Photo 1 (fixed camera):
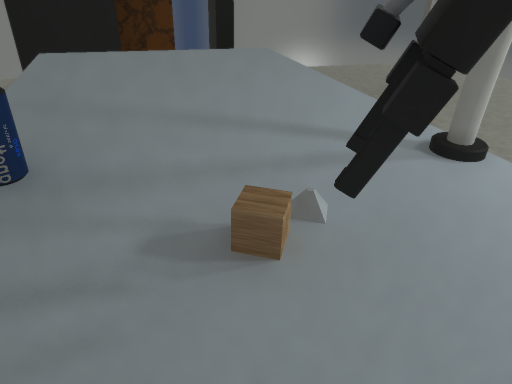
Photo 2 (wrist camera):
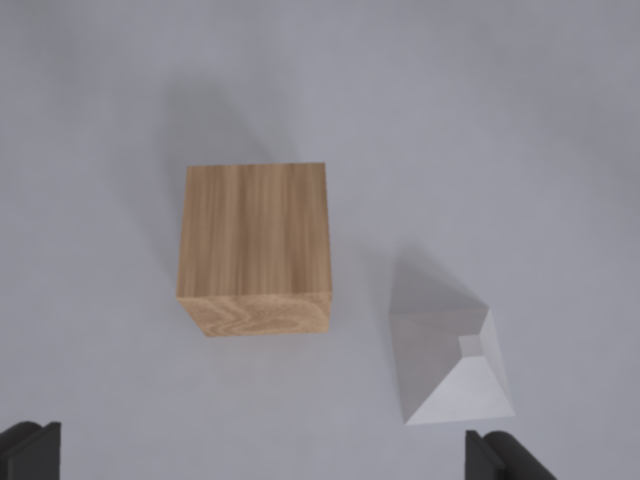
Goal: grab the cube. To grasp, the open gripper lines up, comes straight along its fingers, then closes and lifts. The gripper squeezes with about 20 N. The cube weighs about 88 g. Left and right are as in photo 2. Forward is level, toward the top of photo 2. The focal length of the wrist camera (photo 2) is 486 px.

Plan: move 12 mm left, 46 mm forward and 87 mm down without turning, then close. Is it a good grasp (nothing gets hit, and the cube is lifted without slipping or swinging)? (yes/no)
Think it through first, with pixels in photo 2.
Open fingertips: [158, 347] and [360, 352]
Their height above the table: 11 mm
Way in: clear.
The fingers overlap it by 5 mm from their tips.
They meet a corner or a slope.
That's too steep for friction to hold.
Answer: no
